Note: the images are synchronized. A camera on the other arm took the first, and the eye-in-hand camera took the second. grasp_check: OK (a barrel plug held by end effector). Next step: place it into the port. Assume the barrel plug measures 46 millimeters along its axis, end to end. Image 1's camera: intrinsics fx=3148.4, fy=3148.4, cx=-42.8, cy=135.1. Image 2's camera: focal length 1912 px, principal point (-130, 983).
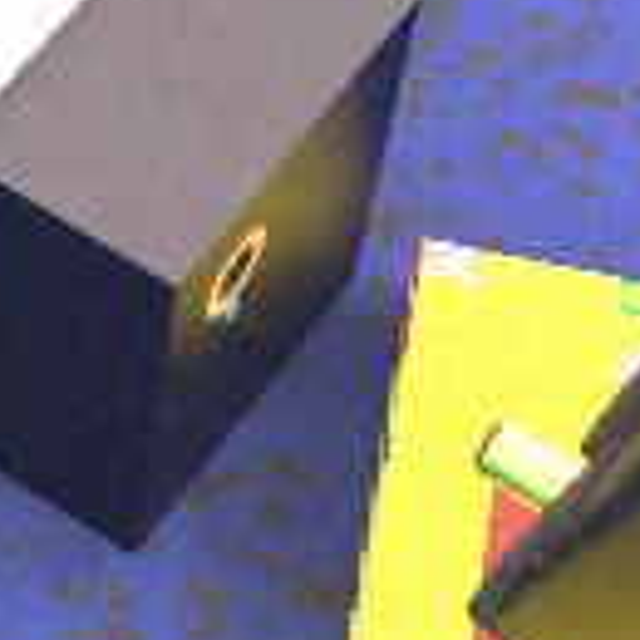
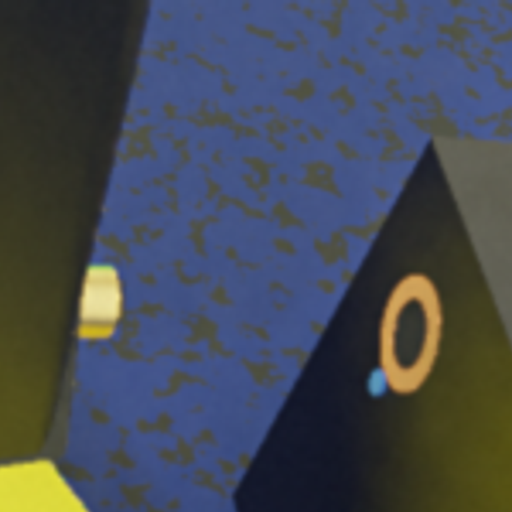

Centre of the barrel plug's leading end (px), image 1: (485, 440)
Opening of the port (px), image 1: (235, 272)
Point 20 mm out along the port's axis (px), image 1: (434, 391)
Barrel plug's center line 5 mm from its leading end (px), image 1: (537, 472)
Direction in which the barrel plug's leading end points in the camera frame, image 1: [-0.81, -0.50, 0.30]
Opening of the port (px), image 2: (410, 334)
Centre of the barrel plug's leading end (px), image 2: (116, 302)
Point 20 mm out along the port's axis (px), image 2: (188, 326)
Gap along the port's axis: 26.0 mm
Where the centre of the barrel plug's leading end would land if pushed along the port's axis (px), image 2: (405, 313)
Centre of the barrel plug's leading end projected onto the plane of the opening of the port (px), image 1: (223, 285)

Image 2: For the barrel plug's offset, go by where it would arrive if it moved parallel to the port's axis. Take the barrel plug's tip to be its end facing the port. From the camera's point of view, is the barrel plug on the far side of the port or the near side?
The far side

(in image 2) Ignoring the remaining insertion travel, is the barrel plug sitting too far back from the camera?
Yes.

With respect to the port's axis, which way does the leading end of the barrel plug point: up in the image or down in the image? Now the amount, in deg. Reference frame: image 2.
Up, 1 degree
